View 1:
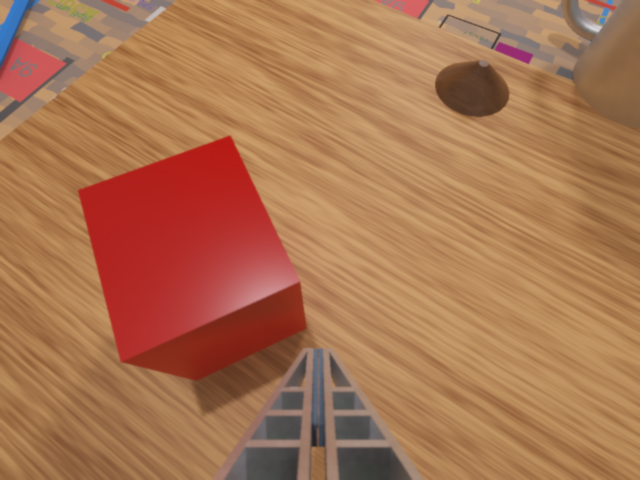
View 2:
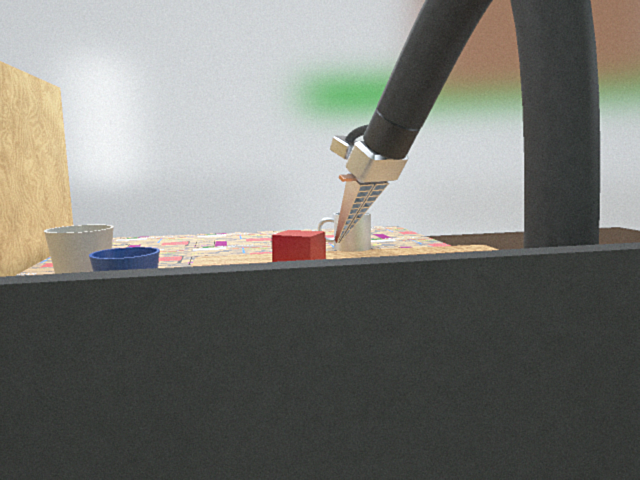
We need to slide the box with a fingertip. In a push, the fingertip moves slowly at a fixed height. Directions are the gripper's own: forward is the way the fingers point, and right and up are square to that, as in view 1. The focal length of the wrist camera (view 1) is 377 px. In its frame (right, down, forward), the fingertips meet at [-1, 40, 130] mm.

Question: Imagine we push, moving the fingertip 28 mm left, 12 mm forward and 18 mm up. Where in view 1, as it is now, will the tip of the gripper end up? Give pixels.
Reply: [242, 295]

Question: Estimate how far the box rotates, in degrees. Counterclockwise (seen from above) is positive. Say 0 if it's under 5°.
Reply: 0

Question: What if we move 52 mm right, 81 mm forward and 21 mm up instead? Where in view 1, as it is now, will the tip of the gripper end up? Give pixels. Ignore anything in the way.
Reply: [412, 251]

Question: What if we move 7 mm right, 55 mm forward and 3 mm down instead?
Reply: [333, 308]
